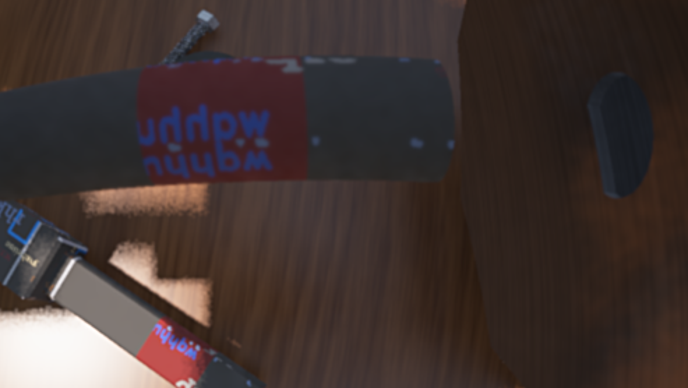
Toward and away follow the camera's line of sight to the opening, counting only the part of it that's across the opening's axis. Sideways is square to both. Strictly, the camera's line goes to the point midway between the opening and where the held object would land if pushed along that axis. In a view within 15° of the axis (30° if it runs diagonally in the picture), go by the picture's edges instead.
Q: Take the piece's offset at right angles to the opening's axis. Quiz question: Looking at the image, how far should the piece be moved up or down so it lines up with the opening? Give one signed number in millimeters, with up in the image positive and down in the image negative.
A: +1 mm
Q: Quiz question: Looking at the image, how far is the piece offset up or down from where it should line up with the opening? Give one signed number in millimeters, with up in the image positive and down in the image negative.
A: -1 mm
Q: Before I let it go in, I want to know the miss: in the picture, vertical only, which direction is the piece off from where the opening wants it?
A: Down
